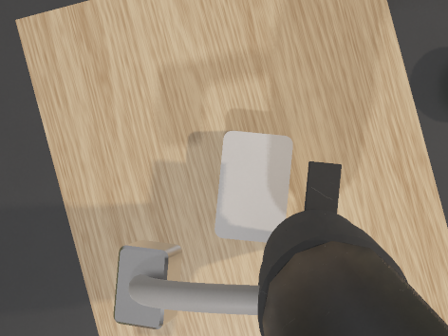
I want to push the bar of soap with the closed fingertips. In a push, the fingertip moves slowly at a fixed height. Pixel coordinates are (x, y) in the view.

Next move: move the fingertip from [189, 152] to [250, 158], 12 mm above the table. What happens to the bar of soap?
It slides, and turns clockwise by about 20° (seen from above).
